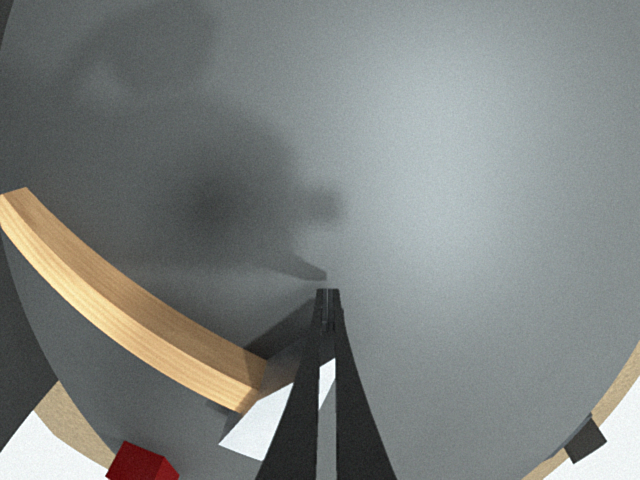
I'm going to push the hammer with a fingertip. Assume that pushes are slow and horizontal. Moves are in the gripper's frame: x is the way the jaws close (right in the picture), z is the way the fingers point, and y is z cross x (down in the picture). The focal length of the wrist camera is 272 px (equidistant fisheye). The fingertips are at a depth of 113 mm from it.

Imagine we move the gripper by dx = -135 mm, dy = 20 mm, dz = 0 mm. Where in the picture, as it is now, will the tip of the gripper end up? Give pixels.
(102, 308)

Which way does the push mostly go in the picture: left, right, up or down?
left

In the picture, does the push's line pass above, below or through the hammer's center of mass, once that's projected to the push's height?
Above it

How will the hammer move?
It slides, and turns counterclockwise by about 15° (seen from above).

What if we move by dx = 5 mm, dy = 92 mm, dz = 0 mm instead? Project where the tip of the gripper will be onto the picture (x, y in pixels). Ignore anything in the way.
(335, 416)

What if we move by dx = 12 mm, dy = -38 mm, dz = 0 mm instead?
(359, 203)
